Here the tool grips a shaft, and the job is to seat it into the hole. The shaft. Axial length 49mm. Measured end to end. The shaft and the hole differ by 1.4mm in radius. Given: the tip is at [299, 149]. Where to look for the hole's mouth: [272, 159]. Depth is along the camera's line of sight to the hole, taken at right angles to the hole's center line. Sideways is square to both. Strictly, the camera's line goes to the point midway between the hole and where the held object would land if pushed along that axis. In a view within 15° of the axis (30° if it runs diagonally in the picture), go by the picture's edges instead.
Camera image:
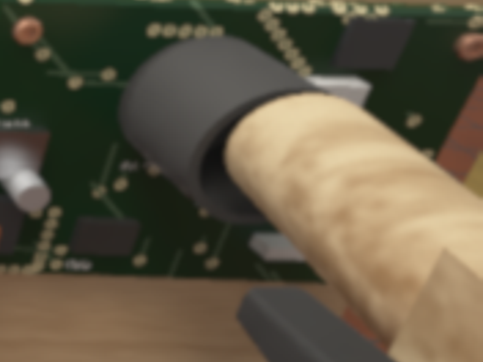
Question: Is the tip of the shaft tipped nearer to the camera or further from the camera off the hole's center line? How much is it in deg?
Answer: 9° further
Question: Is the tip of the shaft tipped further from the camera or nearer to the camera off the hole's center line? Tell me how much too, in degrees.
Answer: 9° further
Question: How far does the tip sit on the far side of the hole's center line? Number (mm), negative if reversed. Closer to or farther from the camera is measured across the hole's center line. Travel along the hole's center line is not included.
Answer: -2.2
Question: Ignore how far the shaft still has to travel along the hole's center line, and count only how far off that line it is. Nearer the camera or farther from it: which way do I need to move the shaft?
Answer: Farther from it.
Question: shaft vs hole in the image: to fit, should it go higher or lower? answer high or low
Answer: low
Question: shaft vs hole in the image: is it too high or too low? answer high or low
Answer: high
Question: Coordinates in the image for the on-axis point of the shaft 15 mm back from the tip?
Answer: [375, 219]
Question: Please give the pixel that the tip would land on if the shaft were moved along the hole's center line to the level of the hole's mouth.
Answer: [280, 136]
